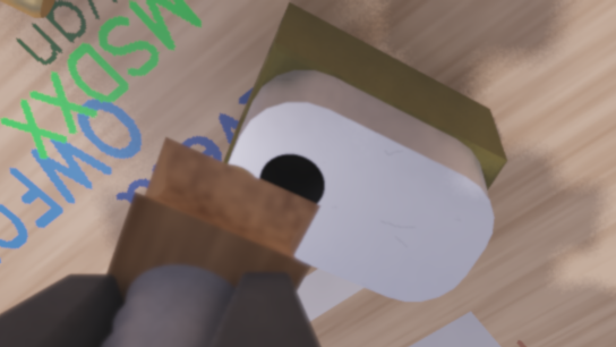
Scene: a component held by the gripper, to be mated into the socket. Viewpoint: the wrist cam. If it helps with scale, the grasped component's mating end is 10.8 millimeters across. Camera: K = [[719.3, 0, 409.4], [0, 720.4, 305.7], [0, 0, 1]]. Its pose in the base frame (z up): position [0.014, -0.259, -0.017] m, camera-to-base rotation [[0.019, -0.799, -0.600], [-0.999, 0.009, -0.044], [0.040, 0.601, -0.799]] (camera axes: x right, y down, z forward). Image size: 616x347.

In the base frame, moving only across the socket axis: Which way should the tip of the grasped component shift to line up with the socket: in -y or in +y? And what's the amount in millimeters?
-y, 5.6 mm

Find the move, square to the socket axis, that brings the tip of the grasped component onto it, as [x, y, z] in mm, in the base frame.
[-12.3, -5.6, 0.0]

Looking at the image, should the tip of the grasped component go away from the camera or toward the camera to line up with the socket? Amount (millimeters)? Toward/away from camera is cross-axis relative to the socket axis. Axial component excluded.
Away, 10.0 mm

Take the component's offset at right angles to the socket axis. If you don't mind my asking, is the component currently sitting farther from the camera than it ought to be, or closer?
closer

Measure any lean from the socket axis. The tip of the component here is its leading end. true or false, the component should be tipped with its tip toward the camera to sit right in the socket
false

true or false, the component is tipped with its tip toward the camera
true

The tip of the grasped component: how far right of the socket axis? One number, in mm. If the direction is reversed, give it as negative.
-9.1

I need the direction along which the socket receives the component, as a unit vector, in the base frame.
[0.00, 0.00, -1.00]

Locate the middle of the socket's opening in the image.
(292, 184)

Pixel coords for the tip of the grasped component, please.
(231, 192)

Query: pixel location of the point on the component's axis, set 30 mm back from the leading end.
(184, 324)

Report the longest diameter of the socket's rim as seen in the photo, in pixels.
67 px

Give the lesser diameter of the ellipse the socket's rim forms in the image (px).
58 px

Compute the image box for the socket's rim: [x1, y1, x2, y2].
[258, 153, 325, 212]

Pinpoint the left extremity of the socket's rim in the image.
(259, 174)

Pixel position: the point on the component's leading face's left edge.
(199, 183)

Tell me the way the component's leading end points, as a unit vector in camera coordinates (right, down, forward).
[-0.01, -0.63, 0.78]

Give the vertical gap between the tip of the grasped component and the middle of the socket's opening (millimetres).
26.5 mm

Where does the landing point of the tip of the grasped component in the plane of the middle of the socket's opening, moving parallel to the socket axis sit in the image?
(255, 121)
